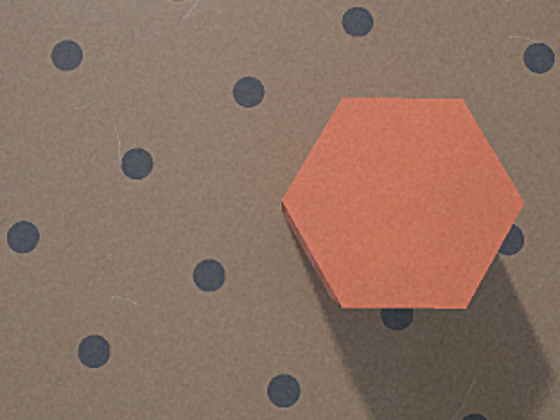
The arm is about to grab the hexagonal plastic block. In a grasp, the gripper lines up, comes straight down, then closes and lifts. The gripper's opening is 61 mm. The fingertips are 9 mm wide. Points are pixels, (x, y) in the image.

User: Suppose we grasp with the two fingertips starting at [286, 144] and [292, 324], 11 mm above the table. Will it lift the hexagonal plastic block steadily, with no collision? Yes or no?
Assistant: No
